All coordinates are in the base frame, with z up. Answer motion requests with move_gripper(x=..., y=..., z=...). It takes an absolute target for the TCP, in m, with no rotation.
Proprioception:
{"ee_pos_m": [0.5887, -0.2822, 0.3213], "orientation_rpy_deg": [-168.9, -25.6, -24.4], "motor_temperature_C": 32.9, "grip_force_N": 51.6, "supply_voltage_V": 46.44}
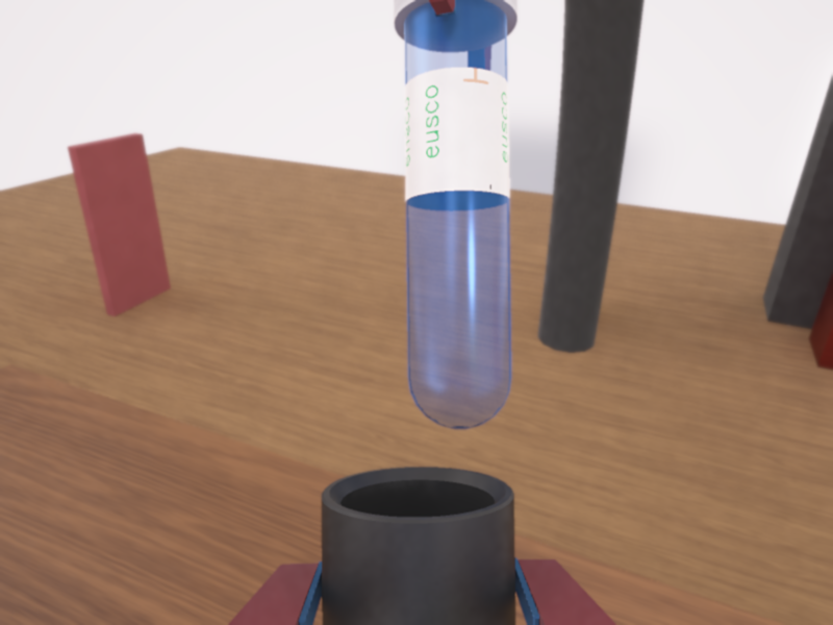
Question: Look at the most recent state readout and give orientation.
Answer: [-168.9, -25.6, -24.4]
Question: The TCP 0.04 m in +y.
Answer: move_gripper(x=0.5887, y=-0.2422, z=0.3213)
